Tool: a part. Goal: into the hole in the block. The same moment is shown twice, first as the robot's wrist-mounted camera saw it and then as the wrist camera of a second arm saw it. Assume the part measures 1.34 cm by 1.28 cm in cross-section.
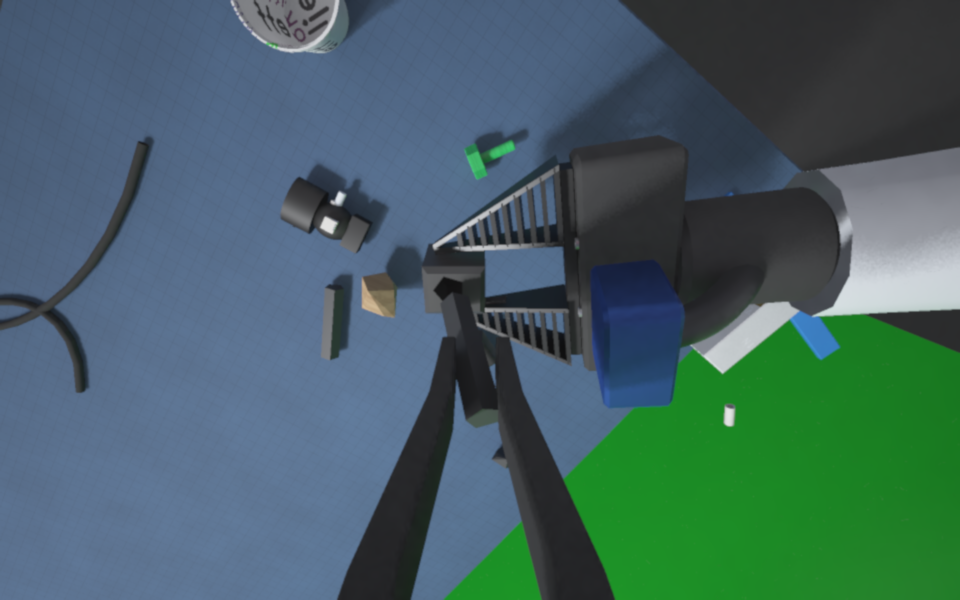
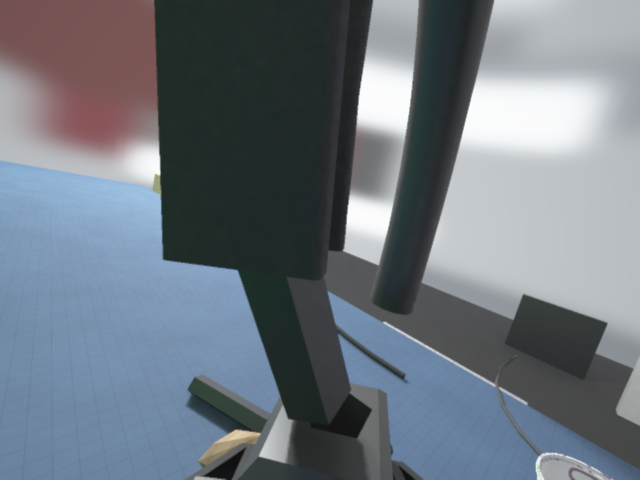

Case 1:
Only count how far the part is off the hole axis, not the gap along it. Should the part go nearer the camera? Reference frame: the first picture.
Yes

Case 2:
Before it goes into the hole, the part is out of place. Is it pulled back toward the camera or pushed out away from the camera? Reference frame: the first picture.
Pushed out

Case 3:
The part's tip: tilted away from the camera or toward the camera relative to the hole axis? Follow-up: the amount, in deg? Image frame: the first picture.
Toward, 14.0°

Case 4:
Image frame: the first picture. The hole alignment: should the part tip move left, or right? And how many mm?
Left, 3 mm

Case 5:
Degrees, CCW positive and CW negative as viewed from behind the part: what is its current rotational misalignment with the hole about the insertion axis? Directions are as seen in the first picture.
-7.8°

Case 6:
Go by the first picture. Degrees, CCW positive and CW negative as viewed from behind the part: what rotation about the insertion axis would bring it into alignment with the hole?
7.8°
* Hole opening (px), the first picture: (449, 290)
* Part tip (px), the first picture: (455, 302)
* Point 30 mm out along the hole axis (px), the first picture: (444, 325)
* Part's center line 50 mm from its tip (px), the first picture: (479, 396)
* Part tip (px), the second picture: (317, 395)
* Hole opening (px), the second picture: (337, 410)
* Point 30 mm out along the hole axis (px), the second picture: (351, 273)
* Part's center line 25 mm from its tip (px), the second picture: (286, 287)
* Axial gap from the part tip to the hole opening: 4 mm
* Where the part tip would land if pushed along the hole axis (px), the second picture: (315, 415)
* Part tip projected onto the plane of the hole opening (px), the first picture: (455, 298)

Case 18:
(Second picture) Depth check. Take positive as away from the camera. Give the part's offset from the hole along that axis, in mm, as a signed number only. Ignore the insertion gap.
-2

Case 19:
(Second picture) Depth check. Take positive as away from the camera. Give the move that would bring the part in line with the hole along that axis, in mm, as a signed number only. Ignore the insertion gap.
+2

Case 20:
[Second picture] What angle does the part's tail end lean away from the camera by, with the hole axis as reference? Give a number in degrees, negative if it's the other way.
-11.4

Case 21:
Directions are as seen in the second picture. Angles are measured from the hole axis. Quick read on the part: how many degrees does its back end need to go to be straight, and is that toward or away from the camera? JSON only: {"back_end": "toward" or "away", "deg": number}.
{"back_end": "away", "deg": 11.4}
